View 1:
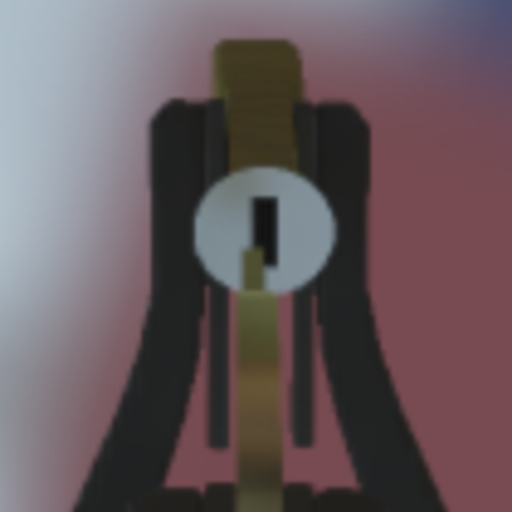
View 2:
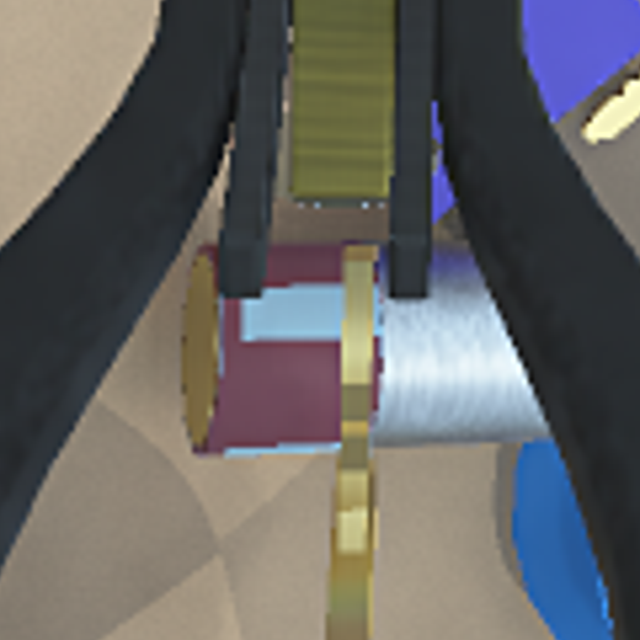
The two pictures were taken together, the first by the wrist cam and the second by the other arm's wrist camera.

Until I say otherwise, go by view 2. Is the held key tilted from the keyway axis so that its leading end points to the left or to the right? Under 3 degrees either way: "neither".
neither

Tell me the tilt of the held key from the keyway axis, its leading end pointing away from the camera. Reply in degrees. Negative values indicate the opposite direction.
0

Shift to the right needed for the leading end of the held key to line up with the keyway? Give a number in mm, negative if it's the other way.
-1.3
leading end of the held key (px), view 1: (251, 268)
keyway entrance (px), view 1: (264, 232)
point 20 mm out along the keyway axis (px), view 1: (270, 331)
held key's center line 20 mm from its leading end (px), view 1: (254, 376)
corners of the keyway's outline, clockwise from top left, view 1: (251, 195), (277, 196), (277, 268), (251, 268)
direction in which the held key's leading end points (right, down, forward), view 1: [-0.16, -0.46, 0.87]
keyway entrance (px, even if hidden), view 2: (343, 152)
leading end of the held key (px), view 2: (359, 253)
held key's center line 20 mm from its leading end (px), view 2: (353, 490)
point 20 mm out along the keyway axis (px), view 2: (335, 400)
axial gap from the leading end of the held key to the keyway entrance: 7.9 mm
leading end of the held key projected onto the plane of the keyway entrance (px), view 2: (363, 152)
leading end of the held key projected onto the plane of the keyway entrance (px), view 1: (250, 232)
